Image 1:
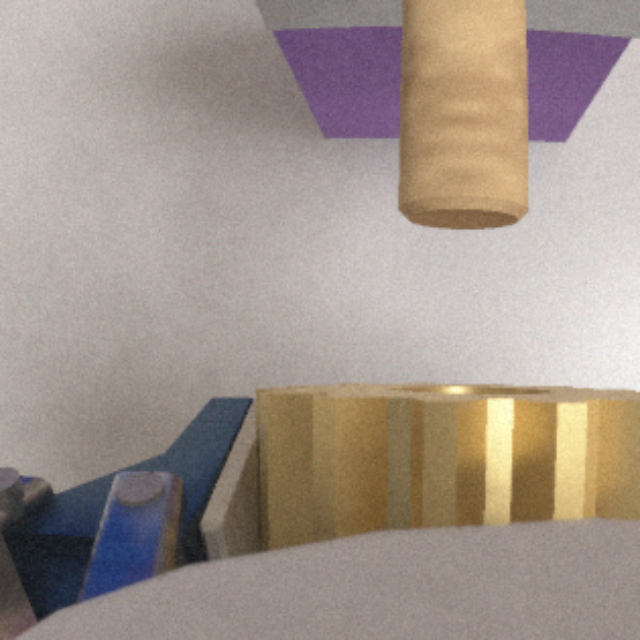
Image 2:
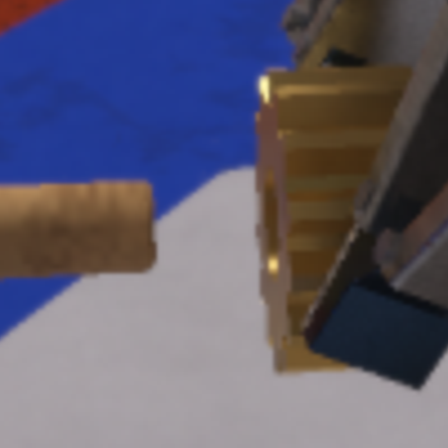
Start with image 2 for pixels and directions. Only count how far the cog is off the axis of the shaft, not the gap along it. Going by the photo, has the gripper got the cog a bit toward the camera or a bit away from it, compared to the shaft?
A bit away from the camera, 1.7 mm.
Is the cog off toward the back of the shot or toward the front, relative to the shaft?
Toward the back
